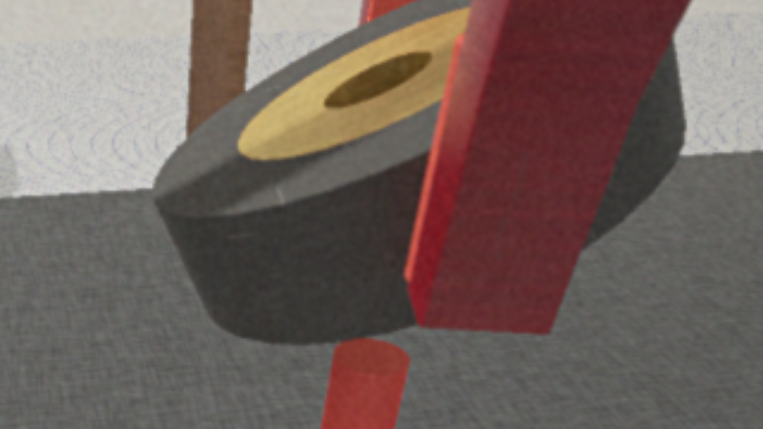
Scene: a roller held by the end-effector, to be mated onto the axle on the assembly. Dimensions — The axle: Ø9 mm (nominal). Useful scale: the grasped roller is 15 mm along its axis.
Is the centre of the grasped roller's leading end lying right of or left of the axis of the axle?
Right
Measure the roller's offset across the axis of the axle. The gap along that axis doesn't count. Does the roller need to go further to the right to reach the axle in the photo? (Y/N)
N
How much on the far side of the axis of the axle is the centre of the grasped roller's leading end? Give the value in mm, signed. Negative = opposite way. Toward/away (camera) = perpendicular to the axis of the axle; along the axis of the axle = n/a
3.5
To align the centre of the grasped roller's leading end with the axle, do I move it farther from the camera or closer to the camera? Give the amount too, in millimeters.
Closer, 3.5 mm
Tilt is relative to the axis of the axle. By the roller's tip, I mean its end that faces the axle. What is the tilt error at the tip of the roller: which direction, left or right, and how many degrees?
Right, 27°
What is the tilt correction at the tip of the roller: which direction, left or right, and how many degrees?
Left, 27°
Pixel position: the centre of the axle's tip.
(371, 356)
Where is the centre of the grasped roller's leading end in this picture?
(418, 212)
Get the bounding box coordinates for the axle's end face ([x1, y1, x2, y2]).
[333, 338, 409, 374]
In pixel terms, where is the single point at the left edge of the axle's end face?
(333, 350)
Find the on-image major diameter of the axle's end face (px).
77 px
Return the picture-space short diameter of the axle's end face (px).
35 px
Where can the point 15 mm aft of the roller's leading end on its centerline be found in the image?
(377, 82)
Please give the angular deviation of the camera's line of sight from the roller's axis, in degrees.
67 deg
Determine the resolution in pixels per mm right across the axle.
8.5
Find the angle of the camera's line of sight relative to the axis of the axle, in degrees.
63 deg
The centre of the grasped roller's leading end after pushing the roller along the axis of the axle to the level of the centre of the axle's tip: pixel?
(390, 345)
